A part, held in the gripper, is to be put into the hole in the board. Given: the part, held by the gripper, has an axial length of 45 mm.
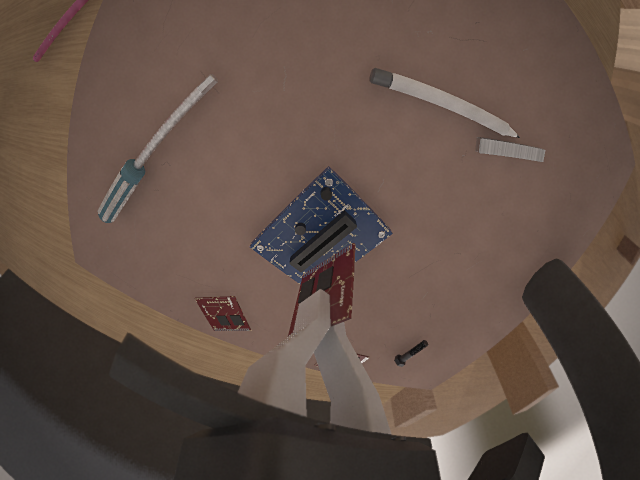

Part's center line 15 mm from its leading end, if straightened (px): (328, 277)
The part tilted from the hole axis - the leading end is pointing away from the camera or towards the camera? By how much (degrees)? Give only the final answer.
8.0° towards
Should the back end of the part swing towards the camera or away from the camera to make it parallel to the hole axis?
Towards
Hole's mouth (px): (321, 246)
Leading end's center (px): (327, 260)
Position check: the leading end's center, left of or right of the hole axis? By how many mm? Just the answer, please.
3.1 mm right
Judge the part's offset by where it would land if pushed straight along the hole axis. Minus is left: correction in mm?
-3.1 mm
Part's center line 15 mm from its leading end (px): (324, 280)
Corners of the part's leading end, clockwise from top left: (303, 273), (353, 242), (355, 244), (305, 275)
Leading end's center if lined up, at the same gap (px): (321, 260)
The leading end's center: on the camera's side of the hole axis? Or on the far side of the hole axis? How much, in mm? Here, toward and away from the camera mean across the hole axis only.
0.2 mm to the camera's side
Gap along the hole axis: 14.9 mm
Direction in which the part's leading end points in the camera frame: [0.14, -0.64, 0.76]
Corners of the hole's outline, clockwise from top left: (297, 263), (345, 223), (348, 226), (300, 266)
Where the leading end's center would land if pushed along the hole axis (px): (326, 245)
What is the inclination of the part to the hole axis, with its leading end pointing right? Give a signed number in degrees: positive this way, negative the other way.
+8.0
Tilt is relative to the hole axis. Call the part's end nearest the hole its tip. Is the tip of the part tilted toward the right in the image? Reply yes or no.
yes
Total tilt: 11.3°
